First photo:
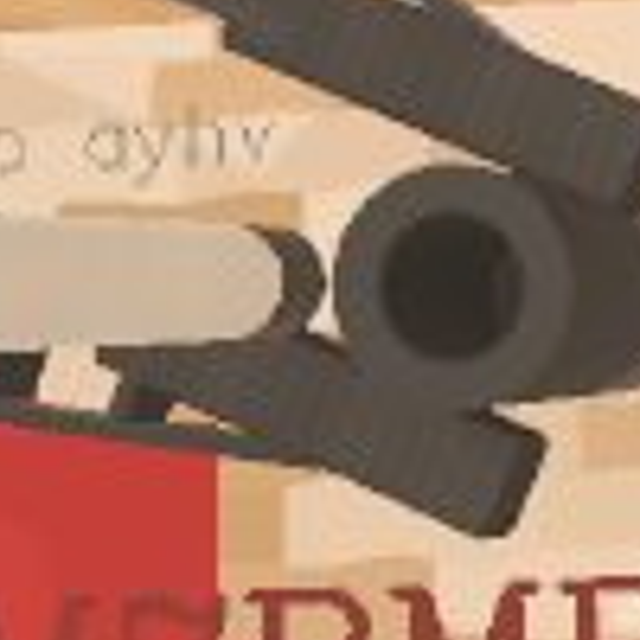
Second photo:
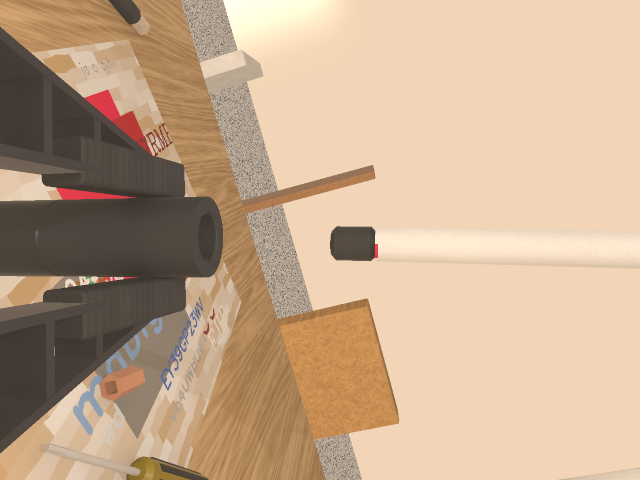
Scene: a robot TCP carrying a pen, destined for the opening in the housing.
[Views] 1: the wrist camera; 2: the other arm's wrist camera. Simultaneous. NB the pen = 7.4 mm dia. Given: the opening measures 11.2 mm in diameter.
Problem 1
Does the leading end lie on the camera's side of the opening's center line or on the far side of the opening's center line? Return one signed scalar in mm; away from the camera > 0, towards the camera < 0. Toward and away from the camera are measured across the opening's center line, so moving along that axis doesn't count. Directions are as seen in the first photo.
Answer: 4.2

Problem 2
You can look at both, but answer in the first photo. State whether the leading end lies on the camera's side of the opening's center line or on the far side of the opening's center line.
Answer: Far side

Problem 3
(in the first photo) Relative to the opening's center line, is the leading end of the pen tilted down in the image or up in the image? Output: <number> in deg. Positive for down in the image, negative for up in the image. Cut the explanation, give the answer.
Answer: -1

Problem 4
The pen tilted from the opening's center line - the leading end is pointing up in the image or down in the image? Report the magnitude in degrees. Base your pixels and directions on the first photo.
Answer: Up, 1°

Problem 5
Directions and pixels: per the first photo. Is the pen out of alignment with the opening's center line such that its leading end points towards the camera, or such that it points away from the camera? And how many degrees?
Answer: Towards, 2°
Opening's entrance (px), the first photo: [450, 287]
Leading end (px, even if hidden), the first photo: [278, 281]
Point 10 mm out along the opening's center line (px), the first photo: [416, 285]
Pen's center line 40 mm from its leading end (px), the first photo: [31, 283]
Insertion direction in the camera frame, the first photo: [0.21, -0.02, 0.98]
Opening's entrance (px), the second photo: [208, 236]
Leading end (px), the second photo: [332, 243]
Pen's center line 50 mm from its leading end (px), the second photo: [580, 248]
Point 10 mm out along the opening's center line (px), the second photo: [249, 236]
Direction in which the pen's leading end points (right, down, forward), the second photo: [-0.98, -0.02, 0.18]
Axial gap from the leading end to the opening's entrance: 29.9 mm
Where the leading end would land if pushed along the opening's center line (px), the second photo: [202, 243]
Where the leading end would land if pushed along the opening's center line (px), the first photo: [397, 286]
